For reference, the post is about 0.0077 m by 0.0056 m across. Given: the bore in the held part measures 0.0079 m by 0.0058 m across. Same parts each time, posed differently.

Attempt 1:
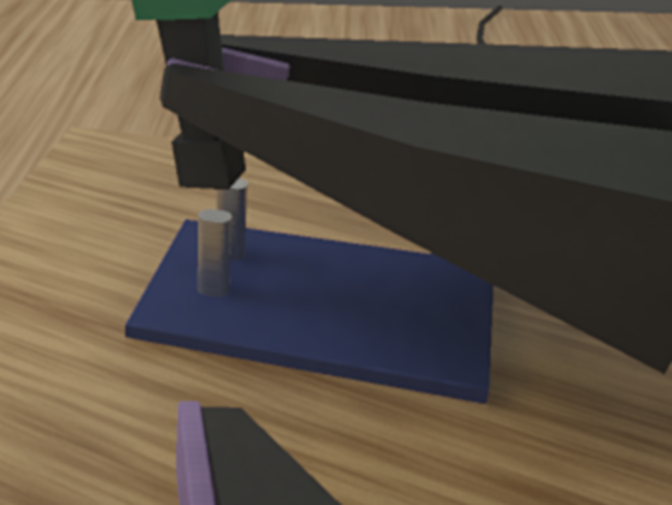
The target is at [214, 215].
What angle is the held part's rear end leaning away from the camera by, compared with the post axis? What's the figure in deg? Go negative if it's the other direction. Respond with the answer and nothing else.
3
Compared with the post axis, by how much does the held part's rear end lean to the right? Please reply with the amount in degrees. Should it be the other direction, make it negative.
-9
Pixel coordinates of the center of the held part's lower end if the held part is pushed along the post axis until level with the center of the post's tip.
[212, 208]

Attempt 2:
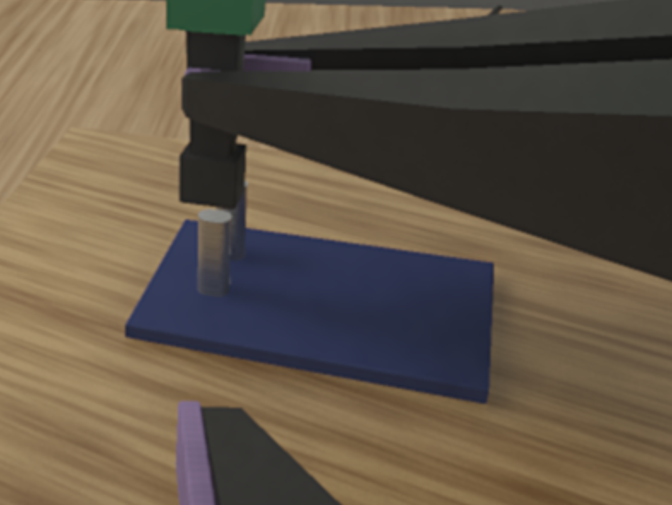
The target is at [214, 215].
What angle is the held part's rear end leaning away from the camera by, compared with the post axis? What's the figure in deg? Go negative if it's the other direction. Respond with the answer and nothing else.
2
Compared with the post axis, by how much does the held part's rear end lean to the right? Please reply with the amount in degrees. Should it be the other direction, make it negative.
0
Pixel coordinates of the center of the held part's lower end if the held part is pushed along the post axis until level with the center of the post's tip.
[211, 220]

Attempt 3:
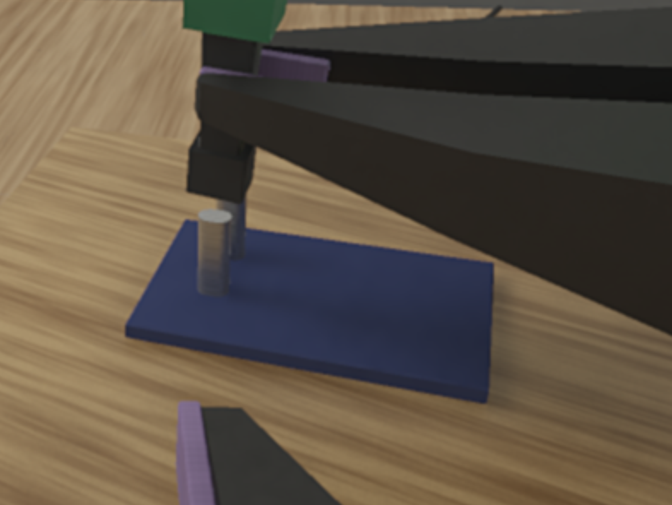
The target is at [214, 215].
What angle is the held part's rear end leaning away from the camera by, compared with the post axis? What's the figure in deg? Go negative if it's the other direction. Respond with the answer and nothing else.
-7
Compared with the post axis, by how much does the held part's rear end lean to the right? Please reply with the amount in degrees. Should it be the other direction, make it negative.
3
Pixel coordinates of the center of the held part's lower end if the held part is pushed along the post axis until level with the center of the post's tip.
[218, 220]

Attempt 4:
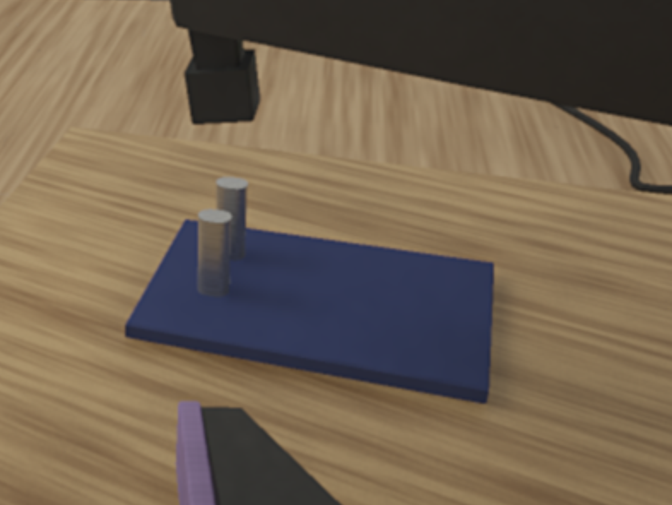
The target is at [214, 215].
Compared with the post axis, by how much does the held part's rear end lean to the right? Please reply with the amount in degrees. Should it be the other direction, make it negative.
-8
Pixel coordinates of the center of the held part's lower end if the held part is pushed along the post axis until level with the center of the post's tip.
[223, 236]

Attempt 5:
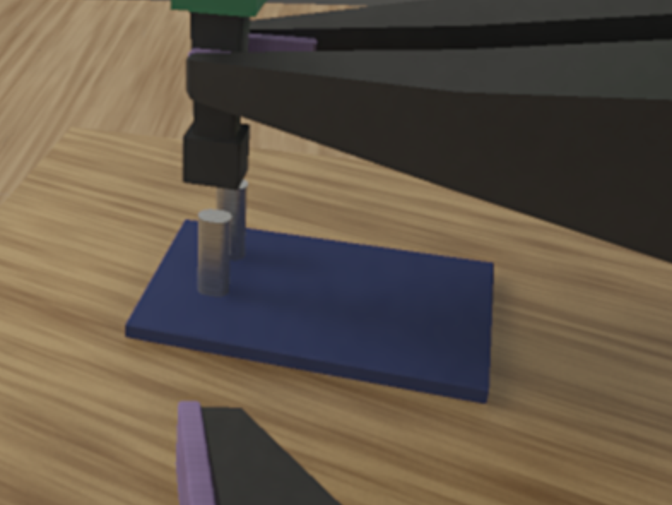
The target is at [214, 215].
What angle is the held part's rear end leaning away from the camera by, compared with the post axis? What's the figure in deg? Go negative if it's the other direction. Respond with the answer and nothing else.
0
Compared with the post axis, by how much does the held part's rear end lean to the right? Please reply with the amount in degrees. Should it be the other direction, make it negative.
1
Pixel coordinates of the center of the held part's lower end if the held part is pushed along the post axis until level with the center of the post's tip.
[214, 215]

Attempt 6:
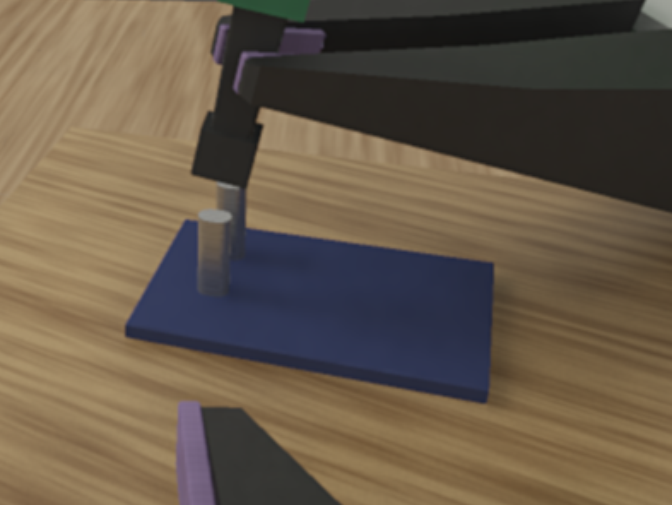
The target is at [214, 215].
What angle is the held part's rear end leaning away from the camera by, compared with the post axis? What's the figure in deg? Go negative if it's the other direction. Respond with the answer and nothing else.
-2
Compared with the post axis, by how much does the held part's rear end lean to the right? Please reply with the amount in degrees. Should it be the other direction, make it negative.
11
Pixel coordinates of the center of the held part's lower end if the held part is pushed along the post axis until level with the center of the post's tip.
[220, 216]

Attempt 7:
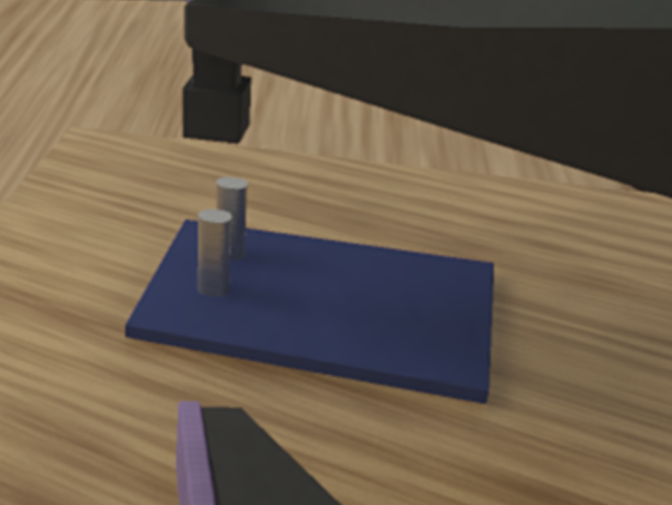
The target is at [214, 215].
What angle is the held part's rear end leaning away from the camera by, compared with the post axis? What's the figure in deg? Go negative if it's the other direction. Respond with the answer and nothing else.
0
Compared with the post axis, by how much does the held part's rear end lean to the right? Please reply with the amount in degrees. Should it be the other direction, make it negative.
0
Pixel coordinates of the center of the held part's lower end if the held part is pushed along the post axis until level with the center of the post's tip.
[214, 215]

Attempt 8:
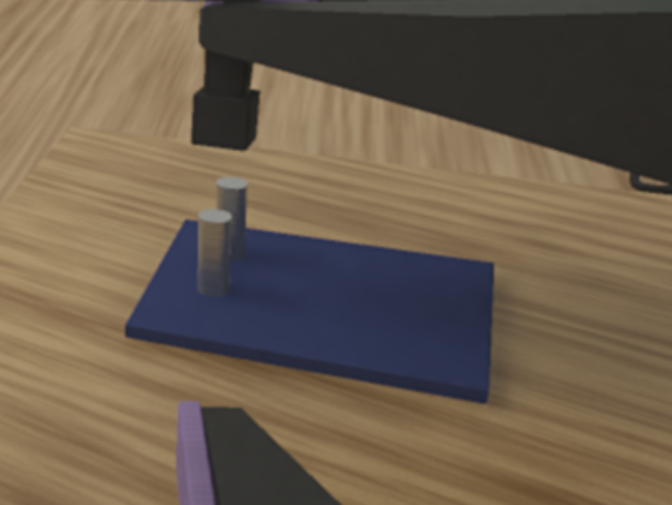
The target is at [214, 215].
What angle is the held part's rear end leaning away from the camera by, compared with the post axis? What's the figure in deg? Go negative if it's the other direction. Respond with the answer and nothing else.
8
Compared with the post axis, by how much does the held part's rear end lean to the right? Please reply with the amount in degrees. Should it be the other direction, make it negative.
3
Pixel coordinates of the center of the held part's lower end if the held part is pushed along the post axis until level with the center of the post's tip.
[222, 206]
